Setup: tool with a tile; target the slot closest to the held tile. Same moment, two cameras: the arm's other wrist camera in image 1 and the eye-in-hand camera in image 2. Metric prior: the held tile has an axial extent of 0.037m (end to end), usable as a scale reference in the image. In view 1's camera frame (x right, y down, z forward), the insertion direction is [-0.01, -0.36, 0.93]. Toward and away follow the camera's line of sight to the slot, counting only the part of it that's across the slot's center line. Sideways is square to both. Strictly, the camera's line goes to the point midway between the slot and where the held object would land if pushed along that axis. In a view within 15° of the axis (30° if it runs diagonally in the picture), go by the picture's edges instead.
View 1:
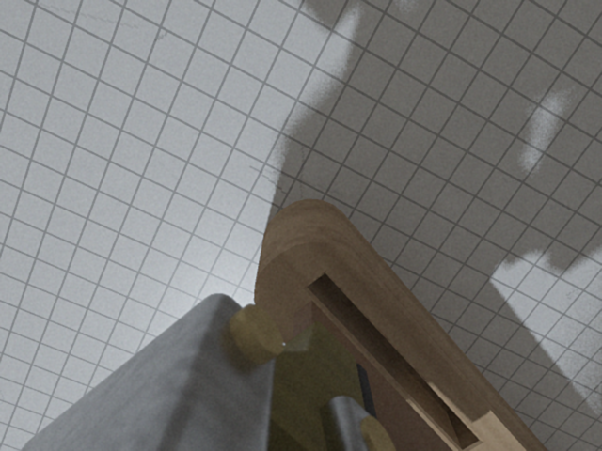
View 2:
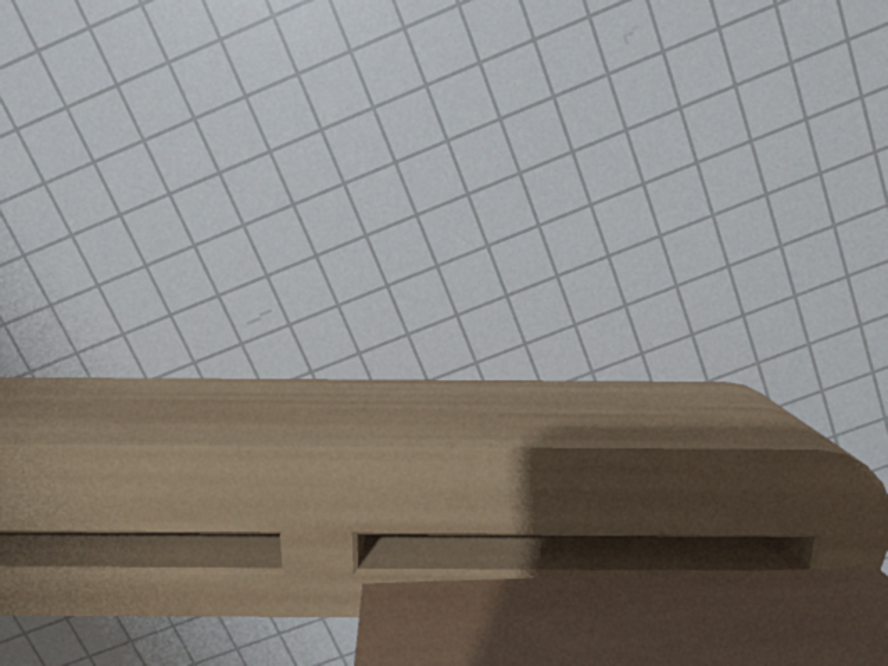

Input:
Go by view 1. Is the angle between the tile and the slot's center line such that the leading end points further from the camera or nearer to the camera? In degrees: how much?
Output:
Further, 3°

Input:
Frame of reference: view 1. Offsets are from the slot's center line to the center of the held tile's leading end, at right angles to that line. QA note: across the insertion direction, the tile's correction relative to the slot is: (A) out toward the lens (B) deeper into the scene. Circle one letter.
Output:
B

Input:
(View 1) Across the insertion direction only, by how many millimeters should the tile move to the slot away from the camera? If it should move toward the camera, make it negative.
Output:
+1.1 mm
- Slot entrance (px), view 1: [400, 370]
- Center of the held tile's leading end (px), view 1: [397, 406]
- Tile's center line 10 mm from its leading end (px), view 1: [406, 440]
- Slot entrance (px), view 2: [585, 555]
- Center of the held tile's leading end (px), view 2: [623, 591]
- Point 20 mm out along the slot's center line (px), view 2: [622, 653]
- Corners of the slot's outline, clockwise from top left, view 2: [356, 536], [816, 539], [811, 573], [357, 571]
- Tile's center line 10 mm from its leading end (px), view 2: [652, 646]
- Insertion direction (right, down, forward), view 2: [0.00, -0.23, 0.97]
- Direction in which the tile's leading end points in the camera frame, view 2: [-0.05, -0.23, 0.97]
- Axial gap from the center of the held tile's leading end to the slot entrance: 11.8 mm
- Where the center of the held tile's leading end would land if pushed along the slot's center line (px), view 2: [601, 540]
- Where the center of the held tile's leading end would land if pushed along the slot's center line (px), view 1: [387, 370]

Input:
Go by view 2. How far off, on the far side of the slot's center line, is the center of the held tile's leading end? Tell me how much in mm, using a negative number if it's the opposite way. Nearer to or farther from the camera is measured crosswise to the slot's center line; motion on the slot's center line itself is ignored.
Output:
-1.3
